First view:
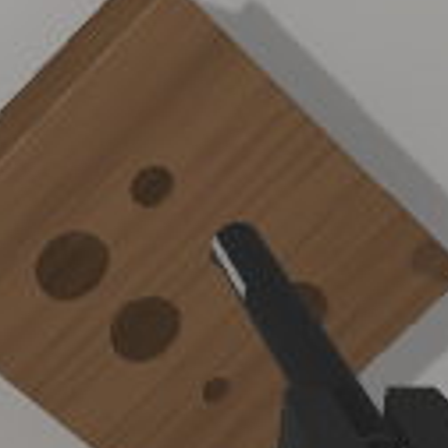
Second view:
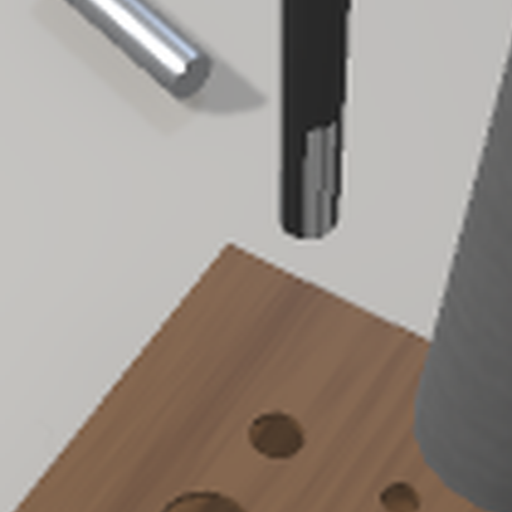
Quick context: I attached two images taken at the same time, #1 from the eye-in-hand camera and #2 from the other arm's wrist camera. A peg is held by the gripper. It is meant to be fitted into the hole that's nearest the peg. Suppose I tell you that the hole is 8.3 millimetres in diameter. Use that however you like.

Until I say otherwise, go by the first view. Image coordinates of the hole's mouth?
(152, 187)
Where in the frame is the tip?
(236, 243)
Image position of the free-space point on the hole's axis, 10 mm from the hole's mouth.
(170, 206)
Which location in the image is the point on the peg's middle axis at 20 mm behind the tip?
(269, 296)
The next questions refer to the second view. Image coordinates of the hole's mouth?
(277, 435)
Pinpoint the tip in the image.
(308, 218)
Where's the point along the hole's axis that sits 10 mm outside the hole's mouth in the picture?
(286, 393)
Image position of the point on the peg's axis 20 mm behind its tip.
(312, 107)
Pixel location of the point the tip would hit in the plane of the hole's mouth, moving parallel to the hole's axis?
(270, 407)
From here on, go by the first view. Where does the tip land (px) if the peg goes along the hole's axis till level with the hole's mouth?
(155, 160)
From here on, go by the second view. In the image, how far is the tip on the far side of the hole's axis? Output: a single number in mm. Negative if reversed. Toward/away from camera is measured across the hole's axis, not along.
4.8
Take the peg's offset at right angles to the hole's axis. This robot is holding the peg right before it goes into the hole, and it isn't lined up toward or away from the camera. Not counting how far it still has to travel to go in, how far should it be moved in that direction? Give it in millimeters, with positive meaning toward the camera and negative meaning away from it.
+4.8 mm
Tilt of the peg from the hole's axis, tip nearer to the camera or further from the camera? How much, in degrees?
2.8° further
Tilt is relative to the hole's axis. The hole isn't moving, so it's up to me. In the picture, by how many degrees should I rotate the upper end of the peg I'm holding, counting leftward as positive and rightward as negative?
-6.3°
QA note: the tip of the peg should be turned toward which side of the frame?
Left
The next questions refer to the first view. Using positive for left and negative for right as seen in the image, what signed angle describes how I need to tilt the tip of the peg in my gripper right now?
6.9°
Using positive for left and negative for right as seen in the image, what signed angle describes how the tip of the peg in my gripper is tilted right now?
-6.9°
